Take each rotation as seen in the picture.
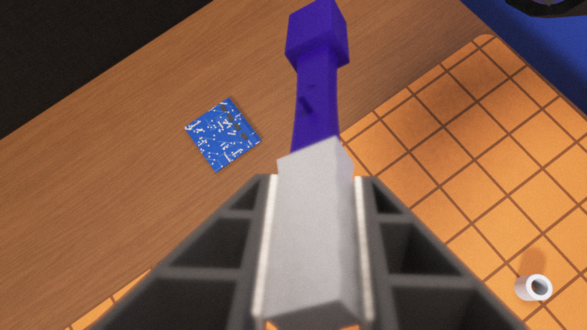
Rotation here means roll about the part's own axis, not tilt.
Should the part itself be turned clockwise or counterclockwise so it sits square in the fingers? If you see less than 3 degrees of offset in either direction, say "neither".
Clockwise
